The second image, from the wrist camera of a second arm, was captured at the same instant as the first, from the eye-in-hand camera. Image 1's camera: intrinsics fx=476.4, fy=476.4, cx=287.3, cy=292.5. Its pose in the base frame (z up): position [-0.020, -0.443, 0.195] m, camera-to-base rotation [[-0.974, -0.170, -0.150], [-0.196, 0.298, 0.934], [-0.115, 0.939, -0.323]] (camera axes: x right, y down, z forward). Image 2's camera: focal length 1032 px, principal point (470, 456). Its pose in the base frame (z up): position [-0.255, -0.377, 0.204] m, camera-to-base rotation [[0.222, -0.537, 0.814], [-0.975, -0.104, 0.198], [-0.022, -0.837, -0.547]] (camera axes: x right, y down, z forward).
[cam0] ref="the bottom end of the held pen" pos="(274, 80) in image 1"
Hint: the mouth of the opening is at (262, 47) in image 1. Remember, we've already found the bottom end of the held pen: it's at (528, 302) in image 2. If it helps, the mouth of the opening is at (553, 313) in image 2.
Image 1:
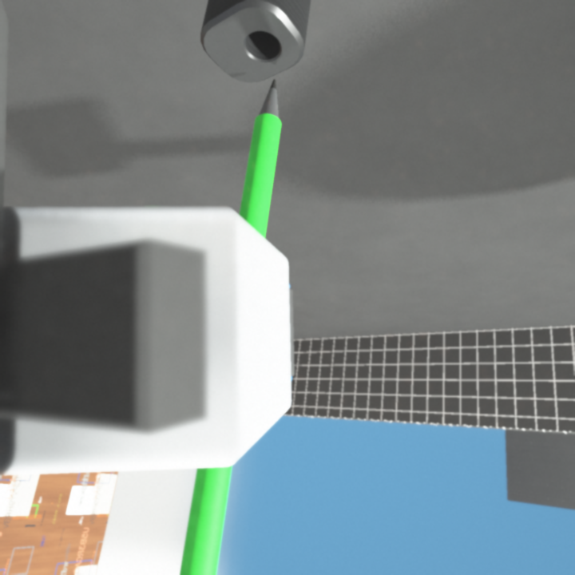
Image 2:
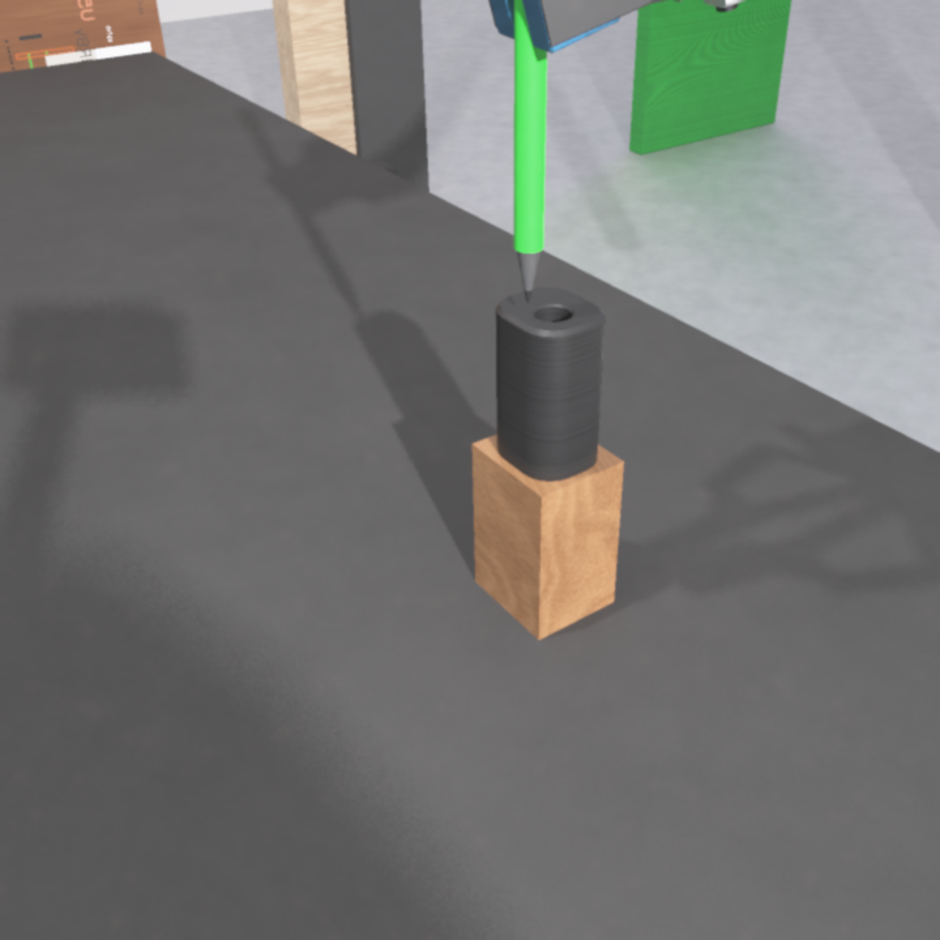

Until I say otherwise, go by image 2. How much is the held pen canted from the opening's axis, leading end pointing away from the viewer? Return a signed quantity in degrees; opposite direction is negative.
0
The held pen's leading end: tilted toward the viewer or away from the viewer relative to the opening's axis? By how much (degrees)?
0 deg
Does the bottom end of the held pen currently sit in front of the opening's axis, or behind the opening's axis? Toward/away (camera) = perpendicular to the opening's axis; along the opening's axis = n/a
In front
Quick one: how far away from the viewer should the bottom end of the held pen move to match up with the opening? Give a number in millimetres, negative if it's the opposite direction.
3.8
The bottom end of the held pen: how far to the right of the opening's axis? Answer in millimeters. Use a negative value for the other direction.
-6.3
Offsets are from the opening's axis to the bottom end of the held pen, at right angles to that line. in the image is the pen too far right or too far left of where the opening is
too far left
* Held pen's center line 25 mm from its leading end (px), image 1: (262, 156)
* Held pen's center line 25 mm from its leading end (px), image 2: (529, 203)
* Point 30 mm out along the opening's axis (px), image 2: (556, 195)
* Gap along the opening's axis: 4.5 mm
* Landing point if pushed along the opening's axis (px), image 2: (527, 319)
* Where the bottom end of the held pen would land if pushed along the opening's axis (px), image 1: (276, 67)
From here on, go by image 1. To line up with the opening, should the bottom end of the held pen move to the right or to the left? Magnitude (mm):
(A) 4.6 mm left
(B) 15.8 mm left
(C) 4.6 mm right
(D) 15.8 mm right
A
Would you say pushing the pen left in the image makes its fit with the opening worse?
No
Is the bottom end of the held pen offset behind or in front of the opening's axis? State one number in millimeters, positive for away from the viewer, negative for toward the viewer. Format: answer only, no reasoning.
5.8
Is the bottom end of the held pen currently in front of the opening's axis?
No
